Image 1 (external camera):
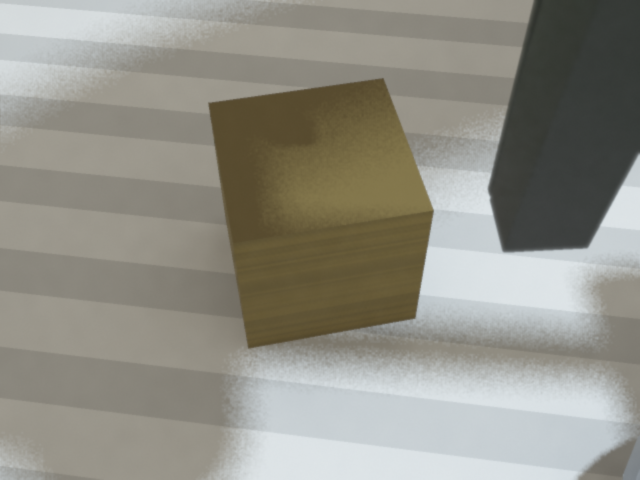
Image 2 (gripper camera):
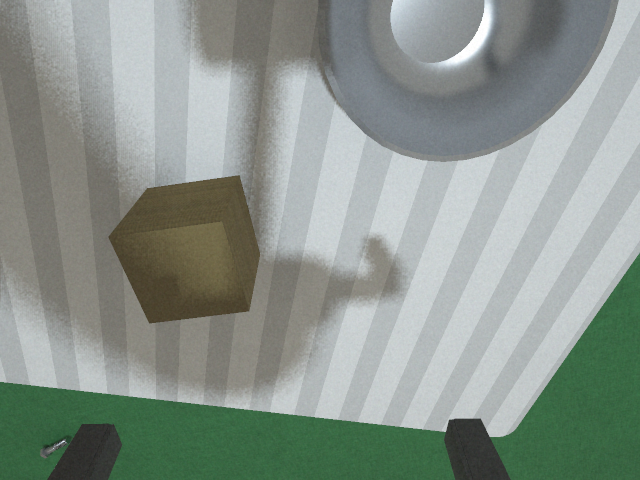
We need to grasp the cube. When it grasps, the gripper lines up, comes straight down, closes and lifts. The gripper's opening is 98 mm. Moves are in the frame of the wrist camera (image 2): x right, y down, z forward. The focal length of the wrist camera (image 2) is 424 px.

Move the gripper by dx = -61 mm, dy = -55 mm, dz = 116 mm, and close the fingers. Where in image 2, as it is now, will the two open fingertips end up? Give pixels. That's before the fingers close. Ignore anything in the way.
[108, 245] and [280, 244]

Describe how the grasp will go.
It's held firmly, and lifts cleanly.
